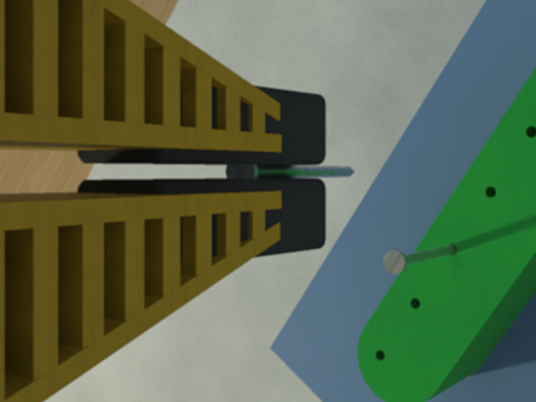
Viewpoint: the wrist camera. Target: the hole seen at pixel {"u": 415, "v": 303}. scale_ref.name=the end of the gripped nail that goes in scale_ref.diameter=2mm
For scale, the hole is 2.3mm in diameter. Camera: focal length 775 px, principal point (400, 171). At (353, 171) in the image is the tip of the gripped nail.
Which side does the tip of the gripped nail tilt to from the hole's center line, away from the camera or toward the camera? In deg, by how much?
8.3° away

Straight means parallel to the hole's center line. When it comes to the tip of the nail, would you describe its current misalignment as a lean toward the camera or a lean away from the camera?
Away

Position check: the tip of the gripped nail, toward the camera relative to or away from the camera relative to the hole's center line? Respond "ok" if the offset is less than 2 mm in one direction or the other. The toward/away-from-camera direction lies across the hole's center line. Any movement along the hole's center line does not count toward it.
toward

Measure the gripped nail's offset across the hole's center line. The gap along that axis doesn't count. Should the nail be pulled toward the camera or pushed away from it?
pushed

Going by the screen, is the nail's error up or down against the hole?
The error is up on the screen.

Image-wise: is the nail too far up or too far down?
Too far up

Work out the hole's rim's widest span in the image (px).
11

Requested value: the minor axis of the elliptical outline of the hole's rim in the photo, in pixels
10

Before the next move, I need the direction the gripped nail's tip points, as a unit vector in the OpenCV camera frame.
[0.33, 0.00, 0.94]

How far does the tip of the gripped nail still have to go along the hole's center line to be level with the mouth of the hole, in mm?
29.5 mm

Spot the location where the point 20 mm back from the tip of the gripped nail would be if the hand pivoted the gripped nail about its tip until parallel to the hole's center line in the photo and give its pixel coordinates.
(287, 171)

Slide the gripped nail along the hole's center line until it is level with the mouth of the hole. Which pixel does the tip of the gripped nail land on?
(426, 171)

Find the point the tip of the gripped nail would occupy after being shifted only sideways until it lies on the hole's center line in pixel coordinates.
(341, 328)

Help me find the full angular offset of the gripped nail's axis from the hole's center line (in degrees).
8.4
